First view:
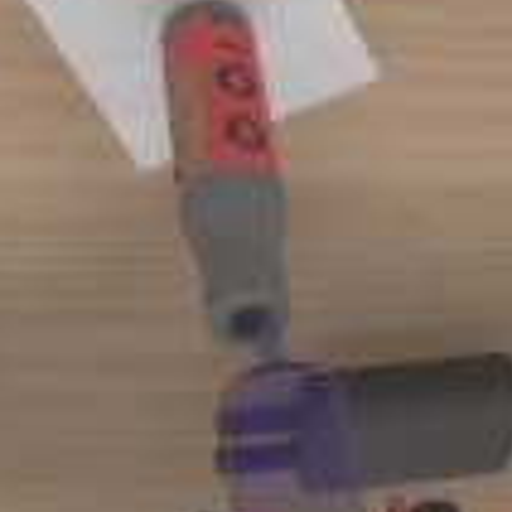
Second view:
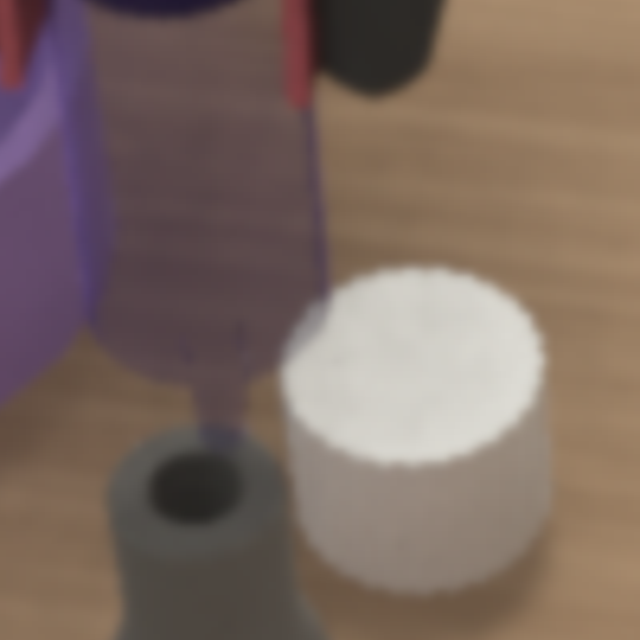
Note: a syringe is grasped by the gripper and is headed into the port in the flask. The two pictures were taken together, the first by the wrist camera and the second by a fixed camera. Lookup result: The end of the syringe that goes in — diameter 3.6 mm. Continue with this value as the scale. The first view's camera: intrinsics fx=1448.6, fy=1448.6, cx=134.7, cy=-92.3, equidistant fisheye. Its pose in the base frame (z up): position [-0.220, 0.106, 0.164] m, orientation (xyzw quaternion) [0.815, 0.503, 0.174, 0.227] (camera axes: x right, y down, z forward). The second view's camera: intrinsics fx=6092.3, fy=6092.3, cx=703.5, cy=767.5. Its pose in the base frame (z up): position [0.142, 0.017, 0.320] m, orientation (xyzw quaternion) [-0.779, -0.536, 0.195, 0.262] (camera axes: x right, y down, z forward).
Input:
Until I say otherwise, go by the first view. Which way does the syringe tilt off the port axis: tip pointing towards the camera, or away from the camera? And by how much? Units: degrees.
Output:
Towards, 1°

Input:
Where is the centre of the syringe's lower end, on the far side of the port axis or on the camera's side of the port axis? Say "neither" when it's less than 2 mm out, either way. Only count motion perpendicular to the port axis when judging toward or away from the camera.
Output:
Camera's side

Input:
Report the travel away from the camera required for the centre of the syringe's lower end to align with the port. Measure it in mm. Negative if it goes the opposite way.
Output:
2.6

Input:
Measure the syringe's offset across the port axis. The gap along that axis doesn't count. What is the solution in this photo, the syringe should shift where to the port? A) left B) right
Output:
A

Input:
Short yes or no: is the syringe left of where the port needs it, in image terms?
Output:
No

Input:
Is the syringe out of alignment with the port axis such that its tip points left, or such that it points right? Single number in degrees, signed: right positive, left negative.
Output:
-1
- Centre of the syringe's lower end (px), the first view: (264, 317)
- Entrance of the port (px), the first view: (249, 322)
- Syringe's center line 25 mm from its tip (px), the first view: (294, 491)
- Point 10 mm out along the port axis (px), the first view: (259, 386)
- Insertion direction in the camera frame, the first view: [-0.05, -0.55, 0.84]
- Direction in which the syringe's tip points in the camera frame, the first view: [-0.07, -0.56, 0.82]
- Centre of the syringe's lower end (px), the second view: (223, 433)
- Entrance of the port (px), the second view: (195, 487)
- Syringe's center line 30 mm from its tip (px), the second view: (185, 81)
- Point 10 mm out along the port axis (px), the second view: (180, 374)
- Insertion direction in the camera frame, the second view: [0.02, 0.62, 0.79]
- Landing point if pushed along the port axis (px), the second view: (226, 452)
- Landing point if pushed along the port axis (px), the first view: (263, 307)
